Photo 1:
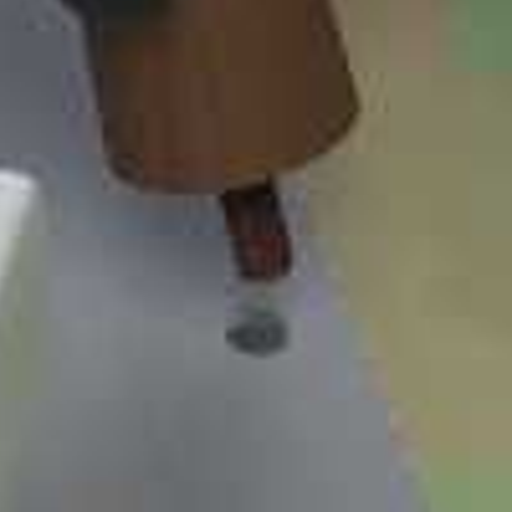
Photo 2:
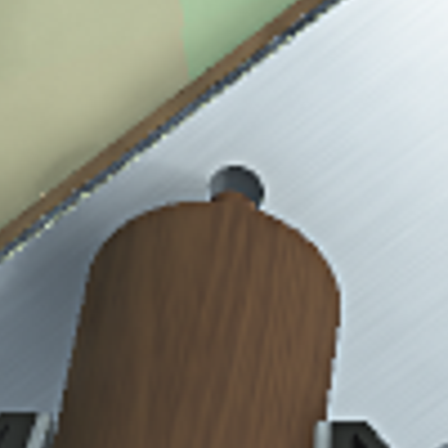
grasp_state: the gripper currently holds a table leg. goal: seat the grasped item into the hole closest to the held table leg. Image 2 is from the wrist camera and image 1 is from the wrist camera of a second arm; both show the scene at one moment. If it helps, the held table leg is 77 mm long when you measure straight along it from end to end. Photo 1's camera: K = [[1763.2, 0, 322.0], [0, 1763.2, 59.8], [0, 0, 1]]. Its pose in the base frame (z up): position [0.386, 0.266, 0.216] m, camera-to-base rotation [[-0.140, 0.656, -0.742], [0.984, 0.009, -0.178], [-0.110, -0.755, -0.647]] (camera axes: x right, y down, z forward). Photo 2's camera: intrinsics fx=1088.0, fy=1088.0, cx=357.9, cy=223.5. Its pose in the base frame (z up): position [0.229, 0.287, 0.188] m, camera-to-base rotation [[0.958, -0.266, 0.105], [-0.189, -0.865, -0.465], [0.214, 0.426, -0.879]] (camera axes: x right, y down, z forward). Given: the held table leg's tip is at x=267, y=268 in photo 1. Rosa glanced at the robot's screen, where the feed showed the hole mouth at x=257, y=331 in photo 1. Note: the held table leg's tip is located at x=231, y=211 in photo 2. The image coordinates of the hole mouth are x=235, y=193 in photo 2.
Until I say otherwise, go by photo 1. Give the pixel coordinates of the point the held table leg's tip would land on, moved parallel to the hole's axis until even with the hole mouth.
x=257, y=330

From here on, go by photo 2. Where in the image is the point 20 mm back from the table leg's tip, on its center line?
x=216, y=295

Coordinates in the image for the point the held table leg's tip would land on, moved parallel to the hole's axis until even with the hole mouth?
x=234, y=193

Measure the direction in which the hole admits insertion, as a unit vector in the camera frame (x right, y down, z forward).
[-0.07, -0.24, 0.97]

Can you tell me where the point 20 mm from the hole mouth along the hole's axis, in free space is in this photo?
x=229, y=224

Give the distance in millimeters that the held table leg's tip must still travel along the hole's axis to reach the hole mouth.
12 mm

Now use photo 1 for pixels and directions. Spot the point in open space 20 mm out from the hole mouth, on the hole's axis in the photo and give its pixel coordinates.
x=273, y=225

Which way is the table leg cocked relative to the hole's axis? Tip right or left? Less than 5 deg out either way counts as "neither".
Right

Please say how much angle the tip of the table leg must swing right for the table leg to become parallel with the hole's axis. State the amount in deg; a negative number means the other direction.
-19.0

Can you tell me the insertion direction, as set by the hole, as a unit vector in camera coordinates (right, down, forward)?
[-0.13, 0.79, 0.59]

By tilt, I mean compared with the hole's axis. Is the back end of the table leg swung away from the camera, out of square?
Yes

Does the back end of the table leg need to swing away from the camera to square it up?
No

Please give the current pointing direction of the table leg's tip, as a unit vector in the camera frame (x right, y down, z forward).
[0.19, 0.89, 0.42]

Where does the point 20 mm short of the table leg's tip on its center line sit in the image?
x=236, y=141

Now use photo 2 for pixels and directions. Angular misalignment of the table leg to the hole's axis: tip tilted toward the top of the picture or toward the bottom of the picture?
Up

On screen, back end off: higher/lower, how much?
Lower, 21.1°

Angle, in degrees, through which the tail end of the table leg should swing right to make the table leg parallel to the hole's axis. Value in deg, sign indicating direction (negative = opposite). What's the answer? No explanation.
4.0

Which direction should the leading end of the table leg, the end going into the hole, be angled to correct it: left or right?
left
